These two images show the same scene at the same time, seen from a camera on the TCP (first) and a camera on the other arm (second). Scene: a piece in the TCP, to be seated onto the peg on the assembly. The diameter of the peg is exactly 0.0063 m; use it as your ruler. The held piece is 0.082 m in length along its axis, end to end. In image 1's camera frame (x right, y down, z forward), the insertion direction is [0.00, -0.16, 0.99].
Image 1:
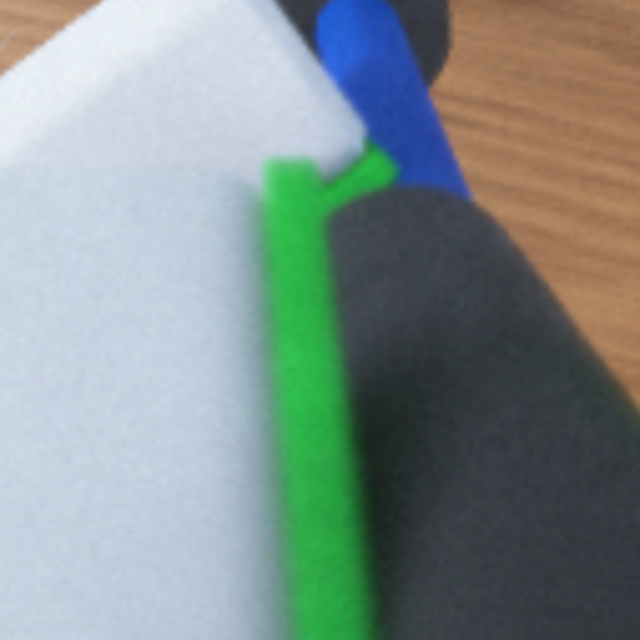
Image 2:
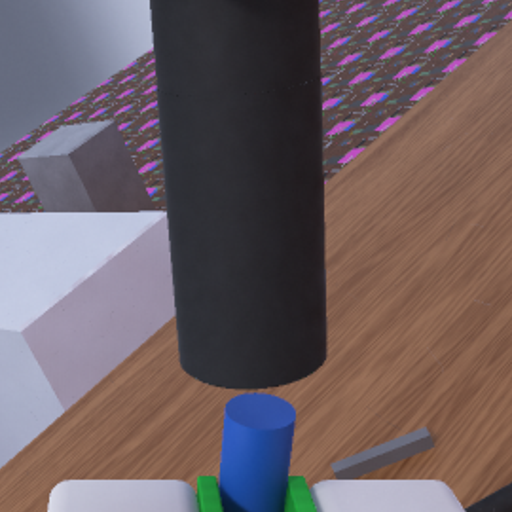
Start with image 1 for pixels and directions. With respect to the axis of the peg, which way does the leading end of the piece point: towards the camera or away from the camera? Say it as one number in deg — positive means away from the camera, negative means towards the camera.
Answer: 8

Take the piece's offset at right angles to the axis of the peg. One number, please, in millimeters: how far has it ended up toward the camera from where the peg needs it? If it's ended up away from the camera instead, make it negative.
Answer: +0.8 mm

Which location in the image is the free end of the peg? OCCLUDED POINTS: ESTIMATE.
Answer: (438, 272)

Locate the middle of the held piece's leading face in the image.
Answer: (409, 304)

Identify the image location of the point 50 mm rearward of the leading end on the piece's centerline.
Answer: (519, 563)

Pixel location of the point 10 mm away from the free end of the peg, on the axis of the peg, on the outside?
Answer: (458, 332)

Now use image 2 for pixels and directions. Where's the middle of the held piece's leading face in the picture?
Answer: (252, 358)

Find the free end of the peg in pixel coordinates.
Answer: (260, 410)

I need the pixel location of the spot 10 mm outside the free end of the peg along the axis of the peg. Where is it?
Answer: (271, 309)

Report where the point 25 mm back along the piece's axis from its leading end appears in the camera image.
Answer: (236, 56)

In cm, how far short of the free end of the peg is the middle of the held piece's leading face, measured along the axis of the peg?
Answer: 0.62 cm

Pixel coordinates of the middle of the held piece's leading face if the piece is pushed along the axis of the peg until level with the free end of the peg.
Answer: (246, 420)

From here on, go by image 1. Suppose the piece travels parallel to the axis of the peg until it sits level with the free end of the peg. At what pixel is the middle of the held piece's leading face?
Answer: (398, 268)

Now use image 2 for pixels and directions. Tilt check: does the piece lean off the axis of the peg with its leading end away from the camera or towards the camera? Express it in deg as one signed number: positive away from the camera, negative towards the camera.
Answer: -3

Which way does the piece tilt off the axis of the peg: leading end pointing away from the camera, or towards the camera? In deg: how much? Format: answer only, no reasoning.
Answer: Towards, 3 deg

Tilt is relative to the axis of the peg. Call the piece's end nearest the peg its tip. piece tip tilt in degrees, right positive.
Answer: 8

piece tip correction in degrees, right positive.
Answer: -8
